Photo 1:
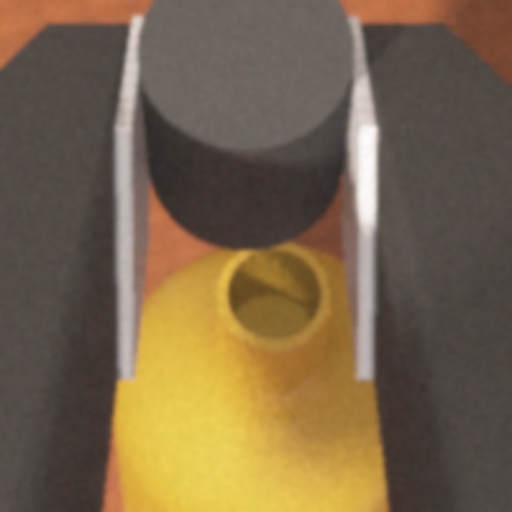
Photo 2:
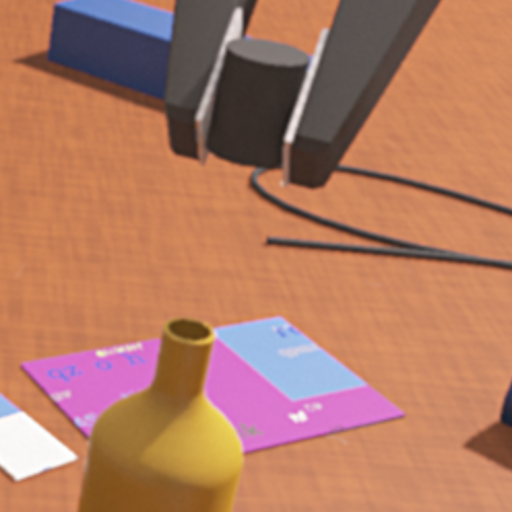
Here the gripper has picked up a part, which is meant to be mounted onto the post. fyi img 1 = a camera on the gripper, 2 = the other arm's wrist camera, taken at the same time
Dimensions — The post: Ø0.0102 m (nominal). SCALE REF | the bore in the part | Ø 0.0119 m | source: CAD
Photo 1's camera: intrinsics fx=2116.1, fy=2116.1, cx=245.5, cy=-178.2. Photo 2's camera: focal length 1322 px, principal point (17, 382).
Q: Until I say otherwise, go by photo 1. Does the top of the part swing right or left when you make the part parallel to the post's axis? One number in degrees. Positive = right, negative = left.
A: 1
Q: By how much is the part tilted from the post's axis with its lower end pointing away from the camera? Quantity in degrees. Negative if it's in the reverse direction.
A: 1
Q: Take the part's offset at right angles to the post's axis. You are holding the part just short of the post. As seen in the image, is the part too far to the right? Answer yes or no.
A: No
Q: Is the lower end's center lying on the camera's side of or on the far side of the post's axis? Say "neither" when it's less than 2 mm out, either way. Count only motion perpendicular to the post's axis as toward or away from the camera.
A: camera's side
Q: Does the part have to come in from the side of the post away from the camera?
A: No
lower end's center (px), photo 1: (245, 159)
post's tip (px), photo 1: (274, 293)
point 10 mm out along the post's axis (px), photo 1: (277, 251)
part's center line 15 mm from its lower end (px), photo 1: (245, 70)
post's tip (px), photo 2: (189, 329)
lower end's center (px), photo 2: (245, 152)
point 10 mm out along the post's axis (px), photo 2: (198, 283)
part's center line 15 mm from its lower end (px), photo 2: (263, 70)
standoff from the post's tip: 35.4 mm
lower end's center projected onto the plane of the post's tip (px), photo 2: (208, 327)
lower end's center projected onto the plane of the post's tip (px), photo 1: (240, 326)
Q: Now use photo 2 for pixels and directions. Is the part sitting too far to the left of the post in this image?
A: No
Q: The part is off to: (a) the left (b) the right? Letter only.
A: b
